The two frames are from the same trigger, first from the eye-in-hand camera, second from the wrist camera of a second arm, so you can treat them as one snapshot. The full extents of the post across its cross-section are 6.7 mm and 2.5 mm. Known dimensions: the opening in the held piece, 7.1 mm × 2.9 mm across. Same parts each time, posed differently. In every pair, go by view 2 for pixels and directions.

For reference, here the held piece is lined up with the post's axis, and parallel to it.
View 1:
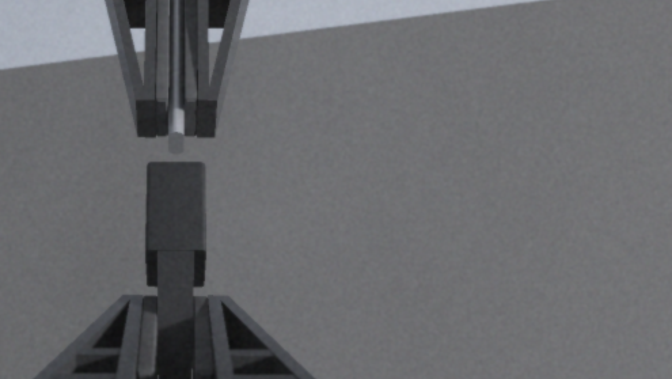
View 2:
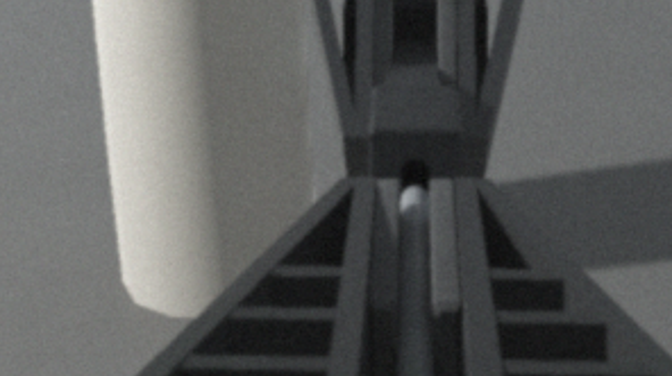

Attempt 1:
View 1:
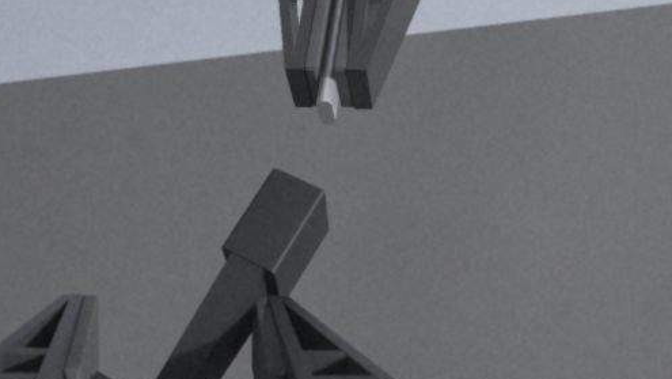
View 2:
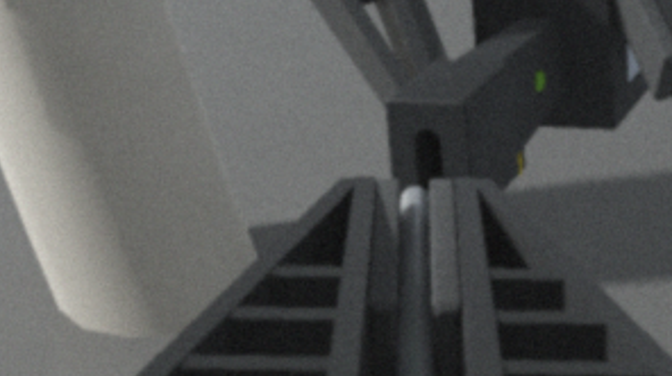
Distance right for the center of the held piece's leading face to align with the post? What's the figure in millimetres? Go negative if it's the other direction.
-1.4
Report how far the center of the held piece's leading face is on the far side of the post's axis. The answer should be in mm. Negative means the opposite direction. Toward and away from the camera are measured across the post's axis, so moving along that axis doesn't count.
-0.2
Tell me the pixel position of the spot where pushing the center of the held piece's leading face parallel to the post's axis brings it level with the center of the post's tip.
[430, 218]

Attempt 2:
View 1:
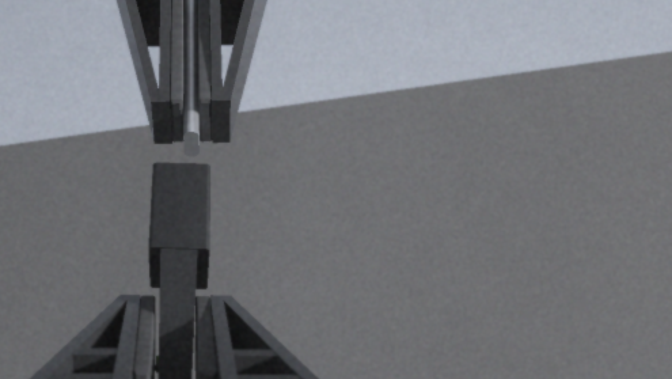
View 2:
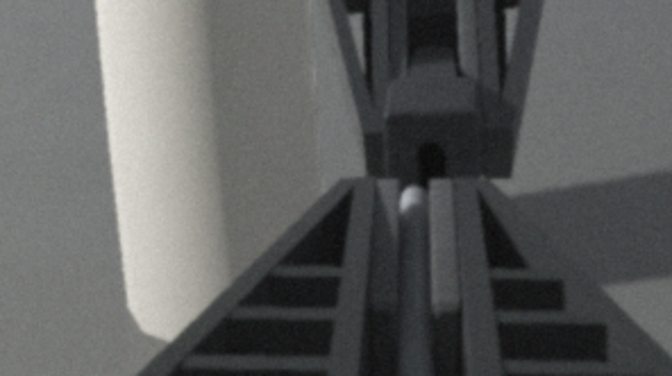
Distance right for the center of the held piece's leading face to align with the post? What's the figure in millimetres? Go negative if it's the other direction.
-1.6
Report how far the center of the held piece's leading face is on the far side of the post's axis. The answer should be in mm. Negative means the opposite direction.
-1.1
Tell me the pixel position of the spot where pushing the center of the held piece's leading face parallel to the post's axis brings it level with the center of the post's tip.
[432, 209]

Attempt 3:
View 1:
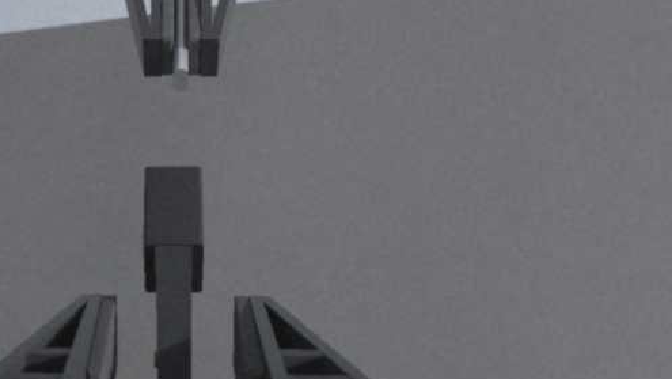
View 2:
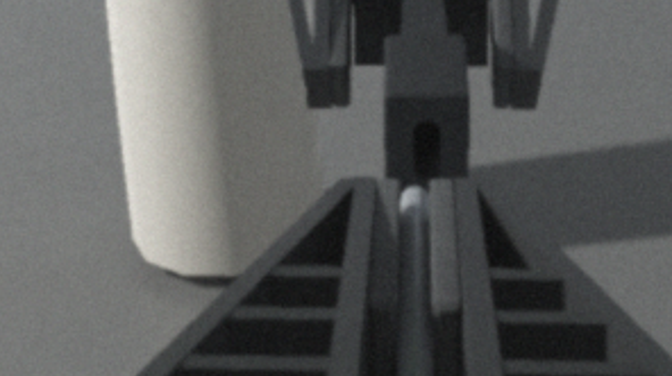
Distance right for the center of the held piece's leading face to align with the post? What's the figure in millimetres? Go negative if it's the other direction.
-1.2
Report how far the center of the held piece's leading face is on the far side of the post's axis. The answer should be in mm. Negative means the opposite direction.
+0.3
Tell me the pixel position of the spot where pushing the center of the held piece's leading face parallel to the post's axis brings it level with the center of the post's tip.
[428, 224]
